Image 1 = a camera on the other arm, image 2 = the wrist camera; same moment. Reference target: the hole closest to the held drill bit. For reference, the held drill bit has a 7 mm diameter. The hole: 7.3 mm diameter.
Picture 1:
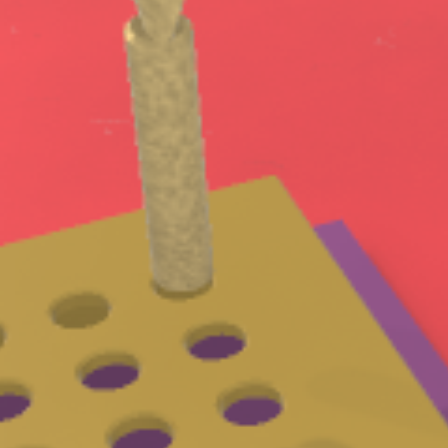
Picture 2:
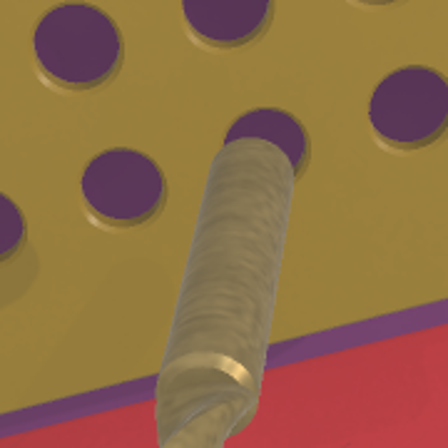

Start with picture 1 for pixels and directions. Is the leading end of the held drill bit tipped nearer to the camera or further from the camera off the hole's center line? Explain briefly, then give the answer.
Leading end at [183, 274]
30 mm back along its center line: [161, 62]
If it were straight, that would be at [150, 42]
The difference has a component of 19.3 px nearer to the camera
At about 4.61 px/mm, that's 19.3 / 4.61 = 4.2 mm
Its tail end leans asin(4.2 / 30) = 8° that way, so its leading end points further from the camera
Answer: further

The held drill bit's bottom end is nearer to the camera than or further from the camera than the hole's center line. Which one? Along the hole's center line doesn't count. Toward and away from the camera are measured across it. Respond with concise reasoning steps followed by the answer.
Picture 1: leading end at [183, 274], hole at [215, 338]
Picture 2: leading end at [252, 174], hole at [264, 152]
Let g be the gap along the axis, d the offset away from picture 1's camera, and s the offset to the right in picture 1
s ≈ -2.7 mm
In picture 1 it looks 7.7 mm out along the axis: 0.8 g + 0.6 d = 7.7
In picture 2 it looks -1.3 mm across the axis (right is positive): 0.99 d - 0.11 s = -1.3
Solving: g = 10.8 mm, d = -1.6 mm
Answer: nearer
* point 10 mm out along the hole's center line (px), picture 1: [206, 270]
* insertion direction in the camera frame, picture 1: [0.06, 0.79, 0.61]
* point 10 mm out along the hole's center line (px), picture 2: [271, 200]
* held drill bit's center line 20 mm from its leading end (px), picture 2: [227, 294]
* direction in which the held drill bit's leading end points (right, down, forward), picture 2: [0.11, -0.65, 0.75]
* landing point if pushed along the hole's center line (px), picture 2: [246, 123]
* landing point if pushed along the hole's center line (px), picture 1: [194, 349]

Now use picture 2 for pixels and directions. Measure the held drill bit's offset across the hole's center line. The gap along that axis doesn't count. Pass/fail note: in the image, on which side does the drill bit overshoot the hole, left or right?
Left

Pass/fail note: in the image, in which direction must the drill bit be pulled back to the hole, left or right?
Right

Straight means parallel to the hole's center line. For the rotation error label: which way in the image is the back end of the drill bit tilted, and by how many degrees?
Left, 8°
